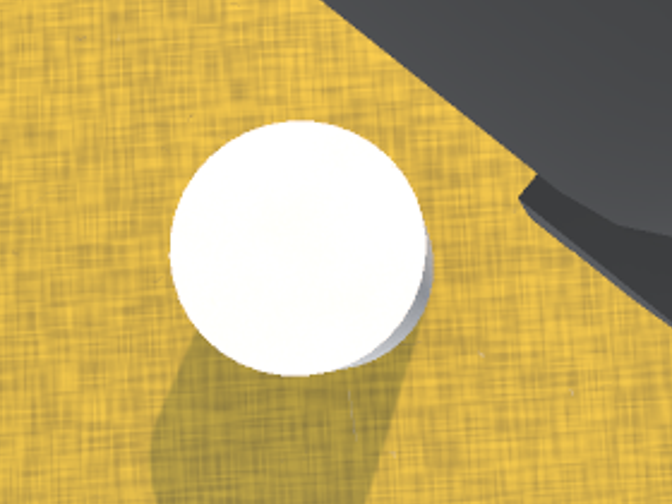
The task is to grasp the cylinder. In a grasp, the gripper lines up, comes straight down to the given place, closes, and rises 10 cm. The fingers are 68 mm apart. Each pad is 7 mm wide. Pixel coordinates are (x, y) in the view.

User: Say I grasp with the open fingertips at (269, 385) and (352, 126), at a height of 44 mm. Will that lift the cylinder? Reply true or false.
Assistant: true
